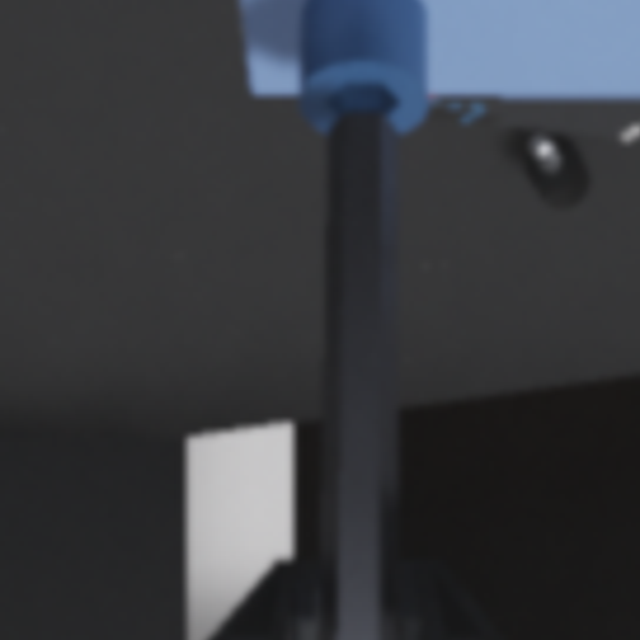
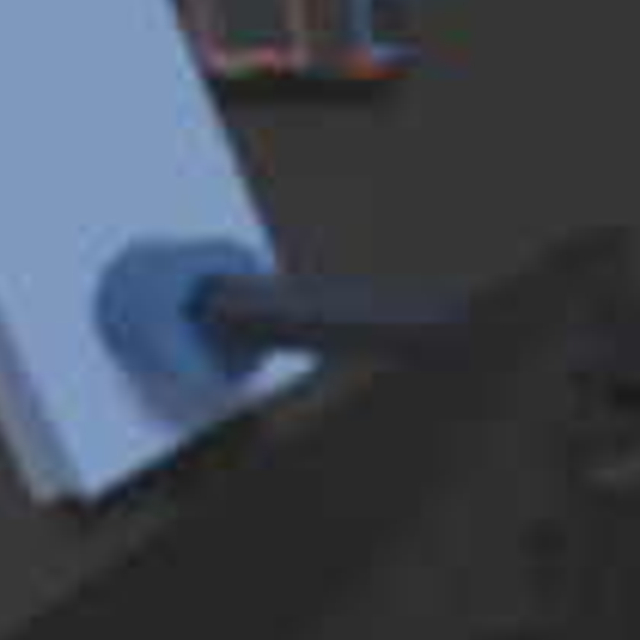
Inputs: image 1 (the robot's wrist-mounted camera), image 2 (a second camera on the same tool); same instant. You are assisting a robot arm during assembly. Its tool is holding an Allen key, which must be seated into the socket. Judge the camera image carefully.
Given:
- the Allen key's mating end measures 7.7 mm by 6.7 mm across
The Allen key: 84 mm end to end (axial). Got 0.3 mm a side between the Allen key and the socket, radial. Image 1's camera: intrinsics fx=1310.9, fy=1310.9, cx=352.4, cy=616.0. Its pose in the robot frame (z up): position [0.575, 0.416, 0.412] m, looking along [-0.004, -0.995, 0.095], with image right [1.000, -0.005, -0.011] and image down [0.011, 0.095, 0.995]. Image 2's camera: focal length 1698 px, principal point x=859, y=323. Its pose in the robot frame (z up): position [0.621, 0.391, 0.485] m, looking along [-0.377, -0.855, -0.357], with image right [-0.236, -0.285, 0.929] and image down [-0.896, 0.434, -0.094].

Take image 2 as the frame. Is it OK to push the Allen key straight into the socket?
Yes. It's lined up and straight, so slide it straight in.
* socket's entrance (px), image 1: x=363, y=103
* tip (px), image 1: x=363, y=126
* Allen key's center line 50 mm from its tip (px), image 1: x=358, y=572
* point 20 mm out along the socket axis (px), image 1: x=361, y=271
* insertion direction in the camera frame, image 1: [0.01, -0.98, 0.22]
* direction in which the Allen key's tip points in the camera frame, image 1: [0.01, -0.98, 0.22]
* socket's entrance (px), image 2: x=219, y=311
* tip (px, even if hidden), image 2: x=237, y=312
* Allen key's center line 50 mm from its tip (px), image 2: x=607, y=340
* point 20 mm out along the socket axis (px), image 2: x=346, y=321
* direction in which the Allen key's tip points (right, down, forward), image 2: [-0.79, -0.05, 0.61]
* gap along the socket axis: 2.8 mm
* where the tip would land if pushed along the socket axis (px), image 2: x=220, y=311
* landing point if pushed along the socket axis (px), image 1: x=363, y=103
